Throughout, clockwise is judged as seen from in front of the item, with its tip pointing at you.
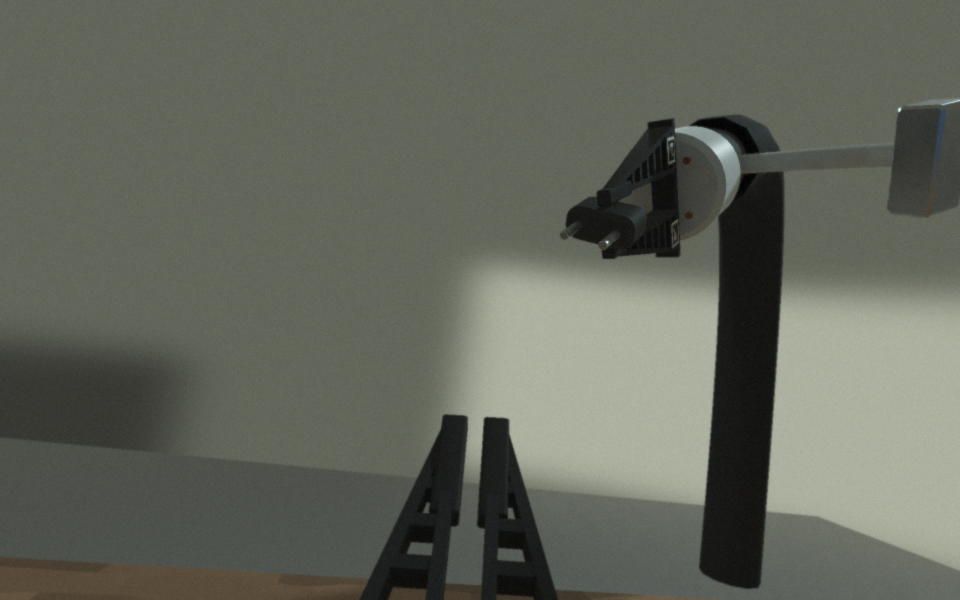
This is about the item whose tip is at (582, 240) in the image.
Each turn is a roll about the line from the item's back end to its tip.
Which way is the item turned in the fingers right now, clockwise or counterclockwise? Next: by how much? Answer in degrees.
clockwise, 16°

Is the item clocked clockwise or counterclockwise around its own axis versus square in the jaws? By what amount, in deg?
clockwise, 16°
